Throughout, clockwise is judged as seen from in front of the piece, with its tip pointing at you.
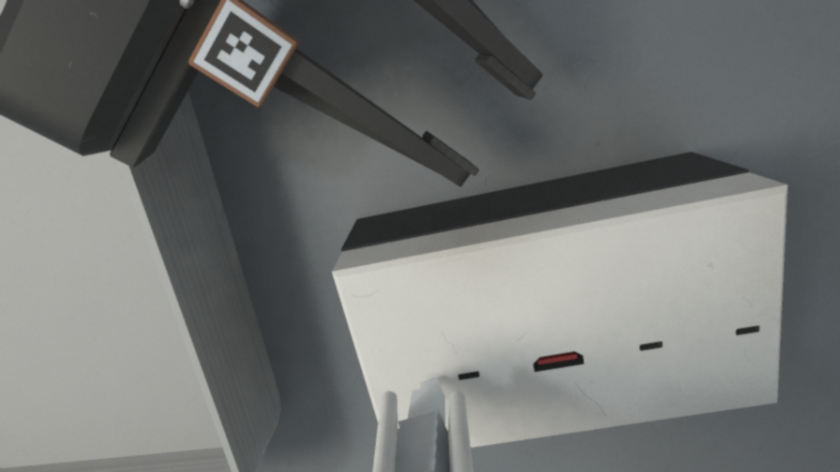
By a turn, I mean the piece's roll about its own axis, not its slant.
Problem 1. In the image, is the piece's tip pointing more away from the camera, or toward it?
away
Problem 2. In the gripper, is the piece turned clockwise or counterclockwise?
clockwise
